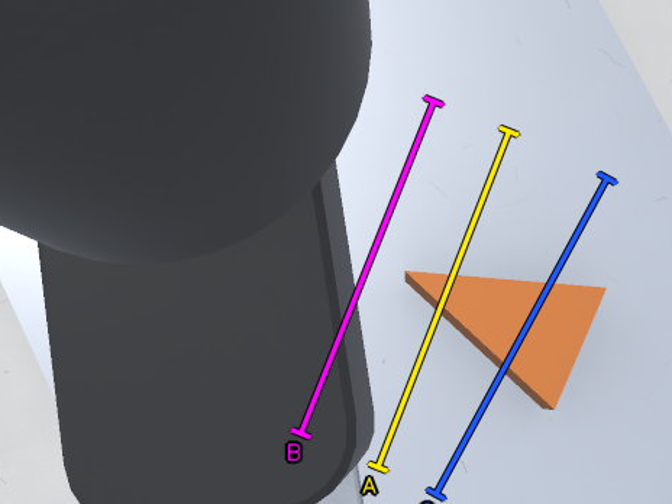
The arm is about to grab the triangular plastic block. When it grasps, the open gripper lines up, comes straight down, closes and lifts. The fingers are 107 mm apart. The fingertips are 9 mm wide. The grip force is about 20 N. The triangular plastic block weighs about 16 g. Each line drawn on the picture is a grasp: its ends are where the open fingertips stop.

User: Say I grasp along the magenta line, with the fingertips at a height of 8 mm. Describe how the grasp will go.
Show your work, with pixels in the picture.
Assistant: Open fingertips: (300, 433) and (433, 101)
Way in: clear.
Between the pads: nothing. They close 7 mm to the side of it.
Answer: The fingers miss it, and close on air.
